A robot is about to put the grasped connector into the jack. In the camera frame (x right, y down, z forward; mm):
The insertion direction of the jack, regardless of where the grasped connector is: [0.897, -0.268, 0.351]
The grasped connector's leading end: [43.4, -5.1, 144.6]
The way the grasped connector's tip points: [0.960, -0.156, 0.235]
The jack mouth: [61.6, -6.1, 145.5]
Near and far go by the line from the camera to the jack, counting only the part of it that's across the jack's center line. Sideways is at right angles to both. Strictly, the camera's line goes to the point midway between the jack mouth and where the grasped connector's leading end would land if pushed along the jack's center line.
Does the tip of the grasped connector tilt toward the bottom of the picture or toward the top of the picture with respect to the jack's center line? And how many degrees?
down, 7.7 deg
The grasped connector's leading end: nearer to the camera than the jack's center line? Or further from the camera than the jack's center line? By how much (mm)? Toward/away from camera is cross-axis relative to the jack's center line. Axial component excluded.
further, 5.0 mm
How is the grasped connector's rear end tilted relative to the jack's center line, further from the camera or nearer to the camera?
further
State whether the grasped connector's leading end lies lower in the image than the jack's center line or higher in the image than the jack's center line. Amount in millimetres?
higher, 4.7 mm
